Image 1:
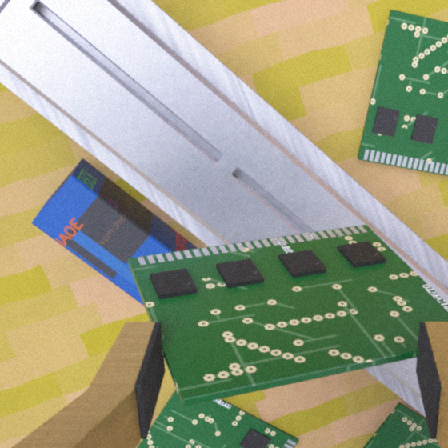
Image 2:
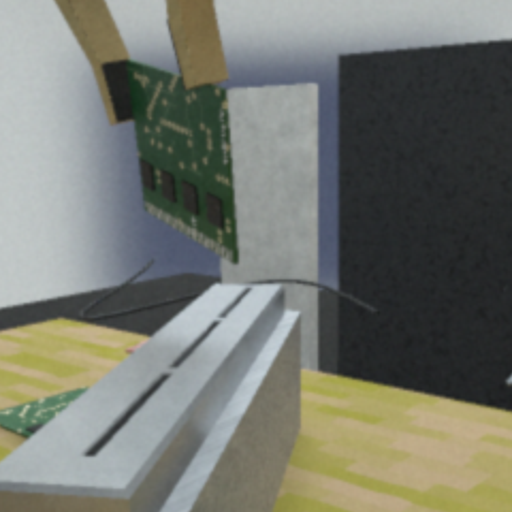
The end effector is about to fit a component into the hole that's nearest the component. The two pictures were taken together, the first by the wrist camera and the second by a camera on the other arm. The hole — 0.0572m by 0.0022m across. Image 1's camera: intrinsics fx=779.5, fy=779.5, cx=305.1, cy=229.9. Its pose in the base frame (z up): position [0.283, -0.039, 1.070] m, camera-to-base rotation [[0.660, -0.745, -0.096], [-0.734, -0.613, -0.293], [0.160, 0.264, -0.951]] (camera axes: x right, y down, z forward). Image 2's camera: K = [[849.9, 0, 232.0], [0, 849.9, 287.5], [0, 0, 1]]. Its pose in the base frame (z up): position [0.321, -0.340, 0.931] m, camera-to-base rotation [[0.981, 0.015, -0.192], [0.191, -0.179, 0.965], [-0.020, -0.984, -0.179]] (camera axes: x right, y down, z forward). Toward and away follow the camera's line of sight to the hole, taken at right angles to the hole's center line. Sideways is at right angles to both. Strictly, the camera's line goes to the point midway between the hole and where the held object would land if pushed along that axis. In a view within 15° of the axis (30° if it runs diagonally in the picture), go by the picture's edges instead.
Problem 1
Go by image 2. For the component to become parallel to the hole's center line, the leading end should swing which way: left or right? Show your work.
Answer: Leading end at [188, 235]
50 mm back along its center line: [172, 74]
If it were straight, that would be at [183, 70]
The difference has a component of 10.7 px left
At about 3.4 px/mm, that's 10.7 / 3.4 = 3.1 mm
Its rear end leans asin(3.1 / 50) = 4° that way, so its leading end points right
Answer: Left
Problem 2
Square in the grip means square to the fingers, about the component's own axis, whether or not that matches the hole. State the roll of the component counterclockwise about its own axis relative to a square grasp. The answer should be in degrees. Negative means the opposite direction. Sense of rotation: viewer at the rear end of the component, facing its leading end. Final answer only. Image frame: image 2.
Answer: -2
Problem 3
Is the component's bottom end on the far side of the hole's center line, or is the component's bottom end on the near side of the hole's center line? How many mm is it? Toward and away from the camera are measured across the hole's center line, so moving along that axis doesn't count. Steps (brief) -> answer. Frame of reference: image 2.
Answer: Image 2: leading end at [188, 235], hole at [197, 341]
Image 1: leading end at [253, 243], hole at [315, 239]
Let g be the gap along the axis, d the offset away from image 2's camera, and s the offset to the right in image 2
s ≈ -1.9 mm
In image 2 it looks 33.2 mm out along the axis: 0.97 g + 0.24 d = 33.2
In image 1 it looks -6.7 mm out along the axis: 0.32 g - 0.81 d - 0.49 s = -6.7
Solving: g = 29.1 mm, d = 20.9 mm
Answer: Far side, 20.9 mm
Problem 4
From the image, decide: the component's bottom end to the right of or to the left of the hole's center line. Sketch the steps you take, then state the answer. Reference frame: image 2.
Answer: Leading end at [188, 235], hole at [197, 341]
Gap along the axis ≈ 29.0 mm
Pushed straight in, it lands at [190, 325]
Its miss has a component of 6.2 px left
Scale that way ≈ 3.27 px/mm
Offset = 6.2 / 3.27 = 1.9 mm
Answer: Left
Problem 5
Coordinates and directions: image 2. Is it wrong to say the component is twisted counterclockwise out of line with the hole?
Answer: No
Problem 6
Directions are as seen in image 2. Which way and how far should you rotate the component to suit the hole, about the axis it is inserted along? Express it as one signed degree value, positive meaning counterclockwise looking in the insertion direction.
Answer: -43°
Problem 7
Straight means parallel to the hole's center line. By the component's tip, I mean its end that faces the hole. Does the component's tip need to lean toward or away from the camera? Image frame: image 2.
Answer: It needs to lean toward the camera.
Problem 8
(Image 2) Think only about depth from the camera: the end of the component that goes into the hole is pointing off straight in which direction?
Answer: Away from the camera
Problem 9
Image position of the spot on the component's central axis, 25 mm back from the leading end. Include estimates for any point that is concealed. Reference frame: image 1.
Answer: [291, 297]
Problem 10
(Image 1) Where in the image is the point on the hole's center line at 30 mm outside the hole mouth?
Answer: [337, 274]
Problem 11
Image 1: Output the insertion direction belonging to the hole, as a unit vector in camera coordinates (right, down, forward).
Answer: [-0.16, -0.26, 0.95]
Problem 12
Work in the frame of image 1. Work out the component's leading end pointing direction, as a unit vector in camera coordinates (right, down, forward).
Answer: [-0.37, -0.42, 0.83]
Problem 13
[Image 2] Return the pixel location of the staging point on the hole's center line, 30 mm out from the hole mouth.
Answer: [194, 240]
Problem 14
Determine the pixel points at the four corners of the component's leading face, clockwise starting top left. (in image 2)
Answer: [145, 211], [150, 210], [237, 262], [233, 264]
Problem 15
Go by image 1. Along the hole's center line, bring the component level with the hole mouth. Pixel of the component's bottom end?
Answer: [242, 212]
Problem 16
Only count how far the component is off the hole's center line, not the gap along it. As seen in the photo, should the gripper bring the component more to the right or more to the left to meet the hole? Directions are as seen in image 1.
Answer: It should bring it more to the right.
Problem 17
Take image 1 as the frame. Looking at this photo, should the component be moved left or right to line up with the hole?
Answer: It should be moved right.
